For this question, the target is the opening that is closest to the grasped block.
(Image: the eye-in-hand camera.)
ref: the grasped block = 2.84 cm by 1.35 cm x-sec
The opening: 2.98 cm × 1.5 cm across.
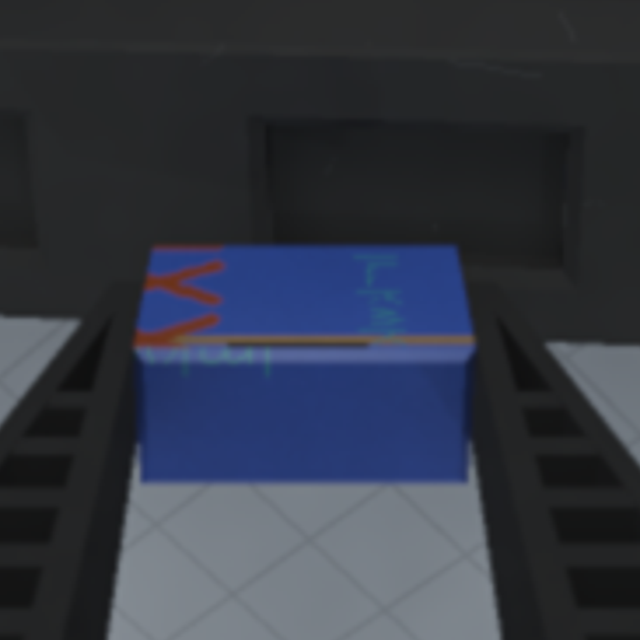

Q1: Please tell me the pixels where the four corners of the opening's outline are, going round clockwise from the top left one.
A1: (262, 130), (568, 139), (562, 277), (267, 265)
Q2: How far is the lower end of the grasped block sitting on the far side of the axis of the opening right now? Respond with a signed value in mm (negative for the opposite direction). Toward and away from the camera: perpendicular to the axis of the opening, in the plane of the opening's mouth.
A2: 8.0
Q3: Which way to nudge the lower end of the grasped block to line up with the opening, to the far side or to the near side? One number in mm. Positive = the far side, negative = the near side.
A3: -8.0
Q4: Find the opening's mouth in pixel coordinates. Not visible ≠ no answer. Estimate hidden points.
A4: (413, 204)
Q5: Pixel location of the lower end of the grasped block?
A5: (304, 305)
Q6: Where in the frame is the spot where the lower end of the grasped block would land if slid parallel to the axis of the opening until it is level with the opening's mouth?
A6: (317, 256)
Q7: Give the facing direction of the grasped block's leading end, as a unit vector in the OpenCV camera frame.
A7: [0.00, -0.38, 0.92]
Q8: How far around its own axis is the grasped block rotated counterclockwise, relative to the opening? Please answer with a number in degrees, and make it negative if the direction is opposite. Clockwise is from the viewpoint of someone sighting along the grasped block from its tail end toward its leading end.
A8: -1.4
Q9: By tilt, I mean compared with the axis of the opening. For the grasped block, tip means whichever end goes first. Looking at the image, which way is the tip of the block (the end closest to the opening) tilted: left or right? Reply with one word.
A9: left
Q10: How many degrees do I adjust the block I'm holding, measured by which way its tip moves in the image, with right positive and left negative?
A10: 7.3°
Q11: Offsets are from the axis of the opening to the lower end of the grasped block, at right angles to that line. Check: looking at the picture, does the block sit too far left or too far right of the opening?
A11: Too far left
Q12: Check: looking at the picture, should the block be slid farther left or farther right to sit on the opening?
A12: Farther right
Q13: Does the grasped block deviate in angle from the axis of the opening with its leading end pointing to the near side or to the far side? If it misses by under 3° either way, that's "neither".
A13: neither
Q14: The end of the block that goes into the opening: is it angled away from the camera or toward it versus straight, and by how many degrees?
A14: Away from the camera, 2.0°
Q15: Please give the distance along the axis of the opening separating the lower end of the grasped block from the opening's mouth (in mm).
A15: 10.1 mm
